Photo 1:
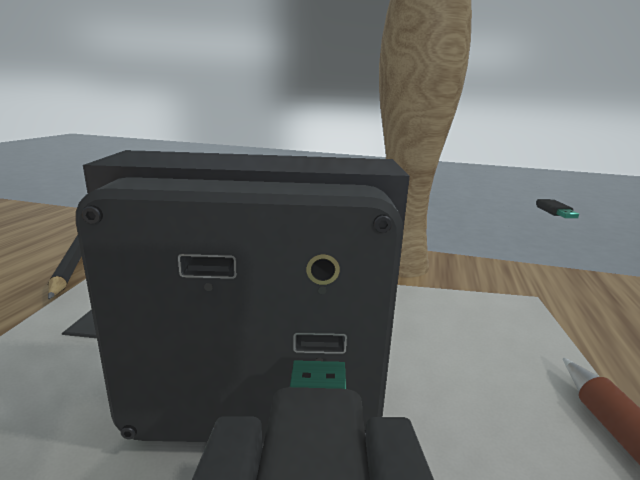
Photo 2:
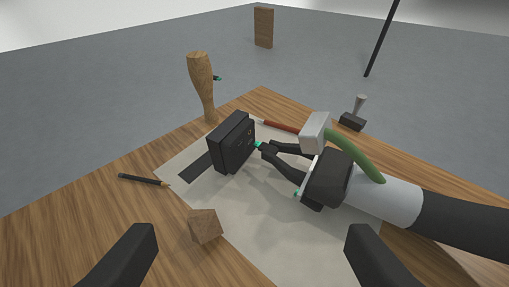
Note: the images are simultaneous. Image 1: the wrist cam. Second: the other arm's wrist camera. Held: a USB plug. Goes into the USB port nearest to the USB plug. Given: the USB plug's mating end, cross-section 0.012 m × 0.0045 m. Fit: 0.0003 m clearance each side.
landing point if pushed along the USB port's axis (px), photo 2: [250, 141]
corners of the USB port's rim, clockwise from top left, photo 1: [295, 334], [345, 335], [344, 352], [295, 350]

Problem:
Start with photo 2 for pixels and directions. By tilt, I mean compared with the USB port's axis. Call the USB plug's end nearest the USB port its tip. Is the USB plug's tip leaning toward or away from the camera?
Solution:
It's leaning away from the camera.

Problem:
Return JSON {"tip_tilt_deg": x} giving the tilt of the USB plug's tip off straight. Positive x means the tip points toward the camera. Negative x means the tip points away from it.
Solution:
{"tip_tilt_deg": -3.7}
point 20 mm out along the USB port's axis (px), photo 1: [320, 399]
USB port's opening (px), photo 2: [250, 141]
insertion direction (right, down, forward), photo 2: [-0.86, -0.35, 0.38]
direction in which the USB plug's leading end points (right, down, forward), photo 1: [0.03, -0.30, 0.95]
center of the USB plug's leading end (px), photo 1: [319, 368]
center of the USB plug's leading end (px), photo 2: [254, 143]
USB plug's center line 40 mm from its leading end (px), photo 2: [275, 151]
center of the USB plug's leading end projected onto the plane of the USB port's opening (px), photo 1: [318, 346]
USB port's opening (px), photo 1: [320, 343]
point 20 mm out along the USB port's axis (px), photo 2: [260, 145]

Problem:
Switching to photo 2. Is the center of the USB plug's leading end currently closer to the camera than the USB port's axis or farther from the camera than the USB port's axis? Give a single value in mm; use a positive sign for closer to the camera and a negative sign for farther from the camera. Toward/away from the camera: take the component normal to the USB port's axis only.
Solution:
-0.7

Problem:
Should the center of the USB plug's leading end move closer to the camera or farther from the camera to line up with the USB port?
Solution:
closer
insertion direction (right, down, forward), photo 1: [-0.01, -0.35, 0.94]

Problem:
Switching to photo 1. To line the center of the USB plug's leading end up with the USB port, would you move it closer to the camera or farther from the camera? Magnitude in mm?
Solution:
closer, 1.1 mm
